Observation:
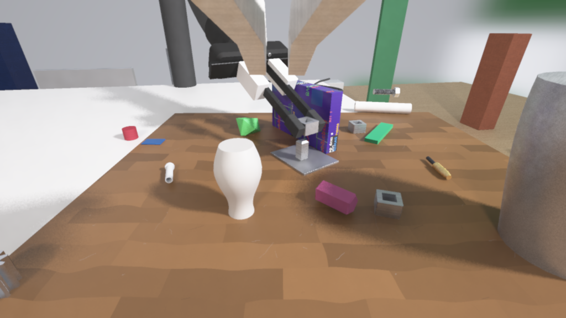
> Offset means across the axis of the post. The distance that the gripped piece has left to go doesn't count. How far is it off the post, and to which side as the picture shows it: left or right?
3.4 mm to the right

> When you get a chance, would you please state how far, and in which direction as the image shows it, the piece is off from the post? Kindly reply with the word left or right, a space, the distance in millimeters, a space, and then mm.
right 3.4 mm

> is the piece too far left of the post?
no
